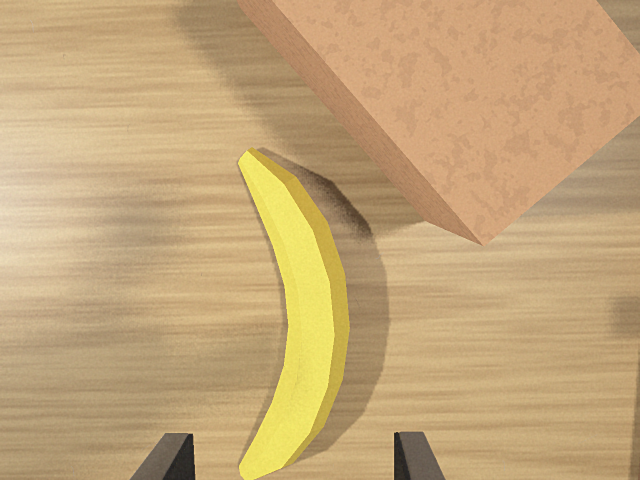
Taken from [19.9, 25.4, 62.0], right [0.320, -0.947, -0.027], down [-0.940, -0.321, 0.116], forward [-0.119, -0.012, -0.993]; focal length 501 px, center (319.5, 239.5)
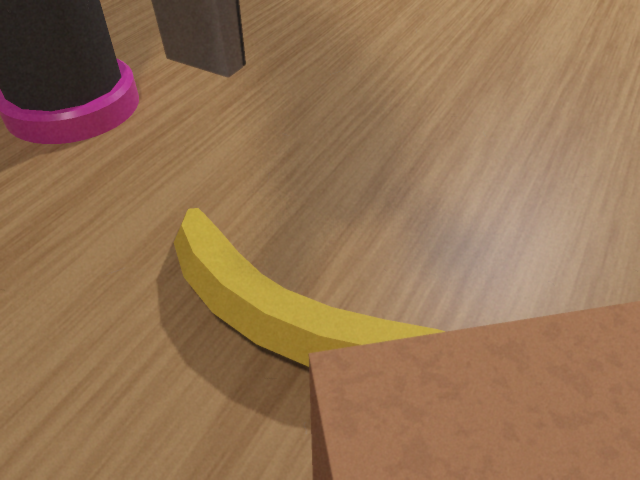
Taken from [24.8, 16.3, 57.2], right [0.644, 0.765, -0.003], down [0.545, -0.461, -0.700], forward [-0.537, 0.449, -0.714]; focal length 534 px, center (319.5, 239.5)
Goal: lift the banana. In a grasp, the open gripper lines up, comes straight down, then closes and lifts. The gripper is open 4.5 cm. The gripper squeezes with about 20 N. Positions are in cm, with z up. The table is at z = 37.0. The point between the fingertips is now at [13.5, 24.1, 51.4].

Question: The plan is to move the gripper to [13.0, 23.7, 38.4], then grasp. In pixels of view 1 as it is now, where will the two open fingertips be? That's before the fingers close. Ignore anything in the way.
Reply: [273, 329] and [366, 328]

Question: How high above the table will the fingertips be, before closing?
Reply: 1.4 cm

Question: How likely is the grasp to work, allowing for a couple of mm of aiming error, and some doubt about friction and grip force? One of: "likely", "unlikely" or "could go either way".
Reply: could go either way

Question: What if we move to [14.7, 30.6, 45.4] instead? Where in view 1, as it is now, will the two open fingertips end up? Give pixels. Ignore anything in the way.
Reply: [72, 279] and [203, 277]

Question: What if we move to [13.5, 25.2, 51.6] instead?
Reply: [144, 459] and [346, 458]

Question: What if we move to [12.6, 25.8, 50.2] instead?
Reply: [134, 453] and [311, 452]

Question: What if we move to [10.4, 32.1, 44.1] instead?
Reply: [22, 366] and [139, 365]

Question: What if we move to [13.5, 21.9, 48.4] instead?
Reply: [298, 433] and [455, 433]

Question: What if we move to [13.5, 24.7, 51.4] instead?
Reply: [169, 461] and [368, 460]

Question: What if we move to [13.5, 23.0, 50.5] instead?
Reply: [249, 464] and [434, 463]
